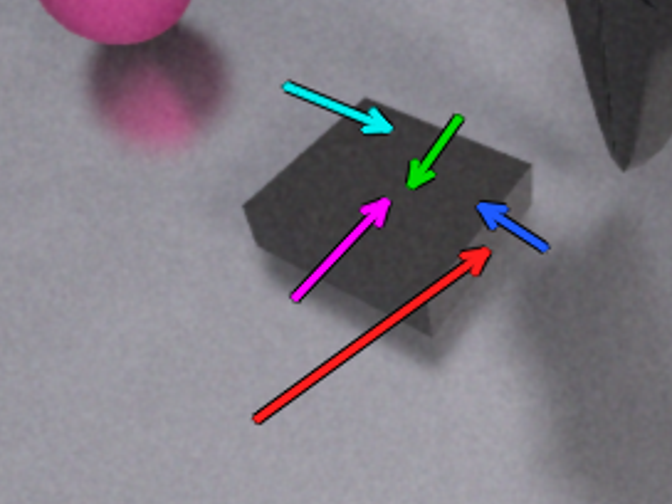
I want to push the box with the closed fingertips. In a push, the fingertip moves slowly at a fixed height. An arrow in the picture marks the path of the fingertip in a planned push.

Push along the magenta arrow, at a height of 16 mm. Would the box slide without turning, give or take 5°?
Yes.
